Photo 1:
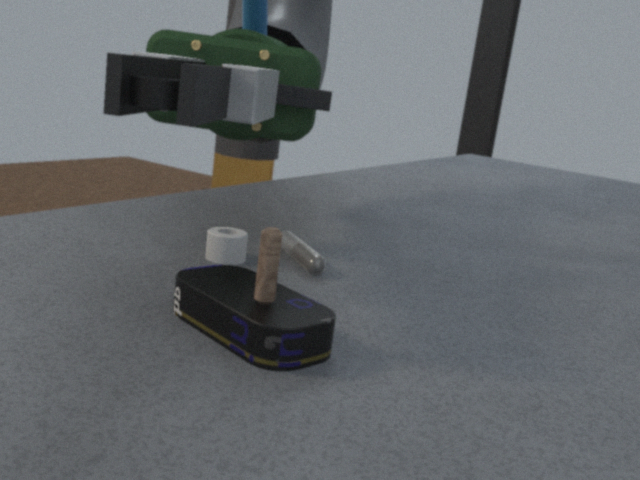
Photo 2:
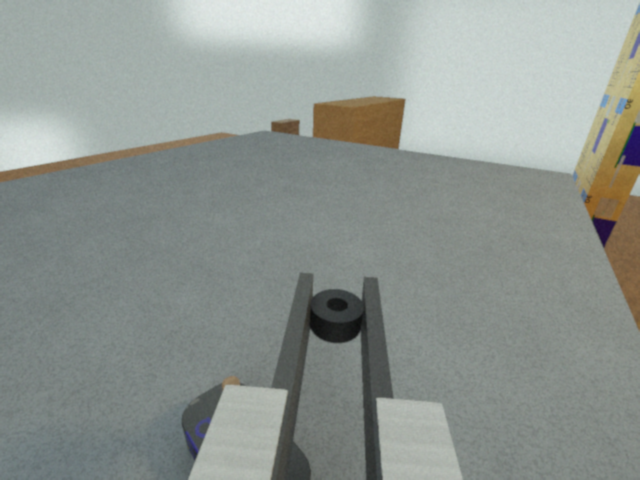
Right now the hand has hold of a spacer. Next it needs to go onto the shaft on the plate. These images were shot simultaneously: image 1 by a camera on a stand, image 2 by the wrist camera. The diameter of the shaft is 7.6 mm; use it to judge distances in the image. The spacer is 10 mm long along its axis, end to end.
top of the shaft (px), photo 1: (272, 228)
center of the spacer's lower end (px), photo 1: (158, 107)
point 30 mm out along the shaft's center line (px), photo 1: (281, 144)
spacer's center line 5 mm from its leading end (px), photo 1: (159, 93)
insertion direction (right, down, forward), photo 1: [-0.13, 0.96, 0.24]
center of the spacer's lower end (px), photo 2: (335, 325)
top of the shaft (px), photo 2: (230, 380)
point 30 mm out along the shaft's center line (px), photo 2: (223, 328)
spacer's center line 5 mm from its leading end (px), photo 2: (336, 315)
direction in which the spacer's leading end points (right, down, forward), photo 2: [-0.06, 0.89, 0.45]
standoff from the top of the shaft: 36.6 mm
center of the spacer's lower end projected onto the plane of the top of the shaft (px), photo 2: (330, 390)
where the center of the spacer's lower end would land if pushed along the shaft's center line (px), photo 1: (151, 210)
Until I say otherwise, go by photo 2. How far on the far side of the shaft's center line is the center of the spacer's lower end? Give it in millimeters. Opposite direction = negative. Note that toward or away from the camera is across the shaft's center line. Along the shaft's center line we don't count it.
-9.7
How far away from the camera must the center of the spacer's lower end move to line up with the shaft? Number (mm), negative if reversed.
9.7
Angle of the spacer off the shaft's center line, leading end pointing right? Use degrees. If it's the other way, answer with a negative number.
-1
